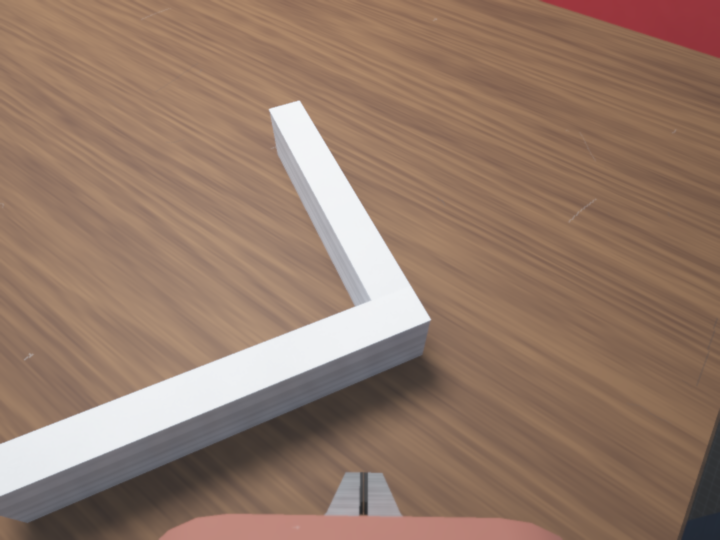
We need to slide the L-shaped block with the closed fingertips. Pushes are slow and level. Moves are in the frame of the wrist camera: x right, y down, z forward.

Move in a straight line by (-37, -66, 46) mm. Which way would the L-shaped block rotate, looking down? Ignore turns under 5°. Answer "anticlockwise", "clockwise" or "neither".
neither

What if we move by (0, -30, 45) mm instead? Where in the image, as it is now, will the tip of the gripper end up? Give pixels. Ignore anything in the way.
(363, 364)
